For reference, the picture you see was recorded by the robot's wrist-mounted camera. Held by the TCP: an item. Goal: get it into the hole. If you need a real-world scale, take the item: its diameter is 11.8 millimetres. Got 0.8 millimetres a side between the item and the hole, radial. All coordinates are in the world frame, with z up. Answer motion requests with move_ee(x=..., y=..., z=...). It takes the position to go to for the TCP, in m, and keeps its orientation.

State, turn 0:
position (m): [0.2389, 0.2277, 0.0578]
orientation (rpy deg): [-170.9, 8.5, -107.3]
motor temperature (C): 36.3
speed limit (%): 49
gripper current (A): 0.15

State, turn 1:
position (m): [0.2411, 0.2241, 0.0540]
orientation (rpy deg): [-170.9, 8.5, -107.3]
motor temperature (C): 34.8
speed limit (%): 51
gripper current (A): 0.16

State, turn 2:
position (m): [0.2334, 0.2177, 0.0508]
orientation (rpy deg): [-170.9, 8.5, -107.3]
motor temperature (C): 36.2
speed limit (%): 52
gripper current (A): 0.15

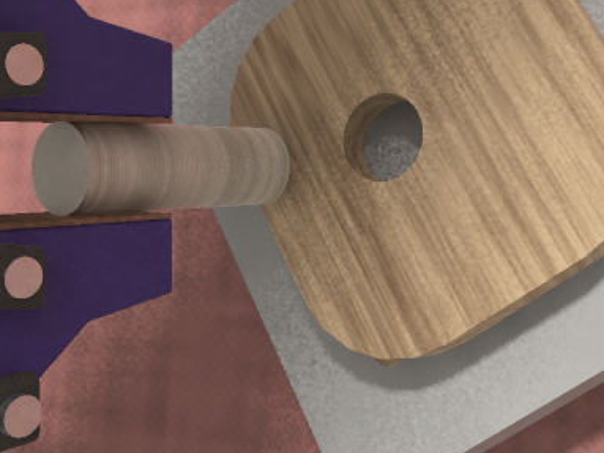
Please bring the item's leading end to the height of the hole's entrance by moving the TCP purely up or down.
move_ee(x=0.2334, y=0.2177, z=0.0494)

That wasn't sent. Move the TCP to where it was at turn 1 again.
move_ee(x=0.2411, y=0.2241, z=0.0540)

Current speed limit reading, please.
52%
